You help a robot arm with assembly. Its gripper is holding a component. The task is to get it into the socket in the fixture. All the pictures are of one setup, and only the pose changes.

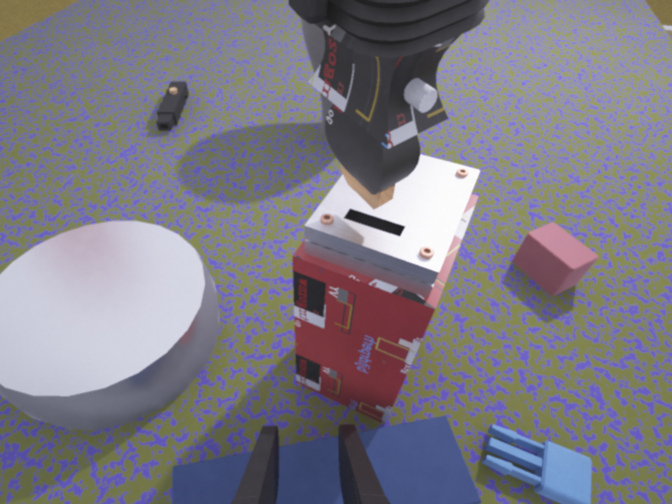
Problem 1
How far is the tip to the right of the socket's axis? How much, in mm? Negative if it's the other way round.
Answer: -4.4
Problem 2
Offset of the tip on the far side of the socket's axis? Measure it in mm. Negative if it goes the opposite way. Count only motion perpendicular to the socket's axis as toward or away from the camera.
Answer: 4.8
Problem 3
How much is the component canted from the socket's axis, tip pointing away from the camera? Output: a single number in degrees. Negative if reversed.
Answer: 7.0
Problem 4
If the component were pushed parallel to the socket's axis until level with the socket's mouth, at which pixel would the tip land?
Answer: [362, 211]
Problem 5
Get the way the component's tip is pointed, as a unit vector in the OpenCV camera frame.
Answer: [0.05, 0.52, 0.85]

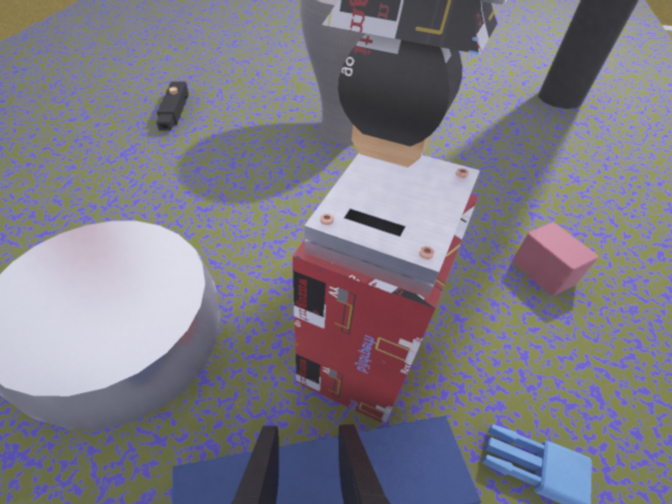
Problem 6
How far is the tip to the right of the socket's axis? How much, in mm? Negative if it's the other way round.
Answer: 0.0
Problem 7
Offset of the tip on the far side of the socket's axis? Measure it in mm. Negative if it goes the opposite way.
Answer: 0.0
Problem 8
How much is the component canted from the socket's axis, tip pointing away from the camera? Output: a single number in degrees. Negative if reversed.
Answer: 0.0
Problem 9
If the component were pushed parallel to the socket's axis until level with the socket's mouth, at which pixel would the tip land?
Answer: [374, 222]
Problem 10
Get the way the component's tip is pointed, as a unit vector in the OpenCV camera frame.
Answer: [0.00, 0.62, 0.79]
